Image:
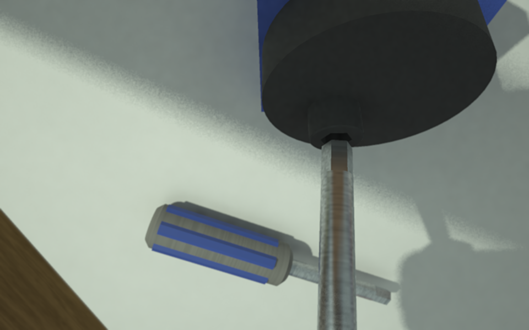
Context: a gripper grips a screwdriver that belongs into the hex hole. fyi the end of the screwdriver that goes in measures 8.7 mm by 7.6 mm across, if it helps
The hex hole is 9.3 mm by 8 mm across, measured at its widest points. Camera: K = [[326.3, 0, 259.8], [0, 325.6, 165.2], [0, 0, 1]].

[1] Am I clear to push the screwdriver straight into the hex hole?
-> Not yet. Tilt the screwdriver's back end 4.8° right and 5.0° to the far side, pivoting on its tip. Then push it straight in.
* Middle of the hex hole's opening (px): (336, 139)
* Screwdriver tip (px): (337, 146)
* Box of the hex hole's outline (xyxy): [321, 132, 351, 145]
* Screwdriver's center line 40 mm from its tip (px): (336, 292)
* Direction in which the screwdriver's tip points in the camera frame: [0.11, -0.89, 0.45]
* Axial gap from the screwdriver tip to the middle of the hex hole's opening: 2.1 mm
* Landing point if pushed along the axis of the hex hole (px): (336, 139)
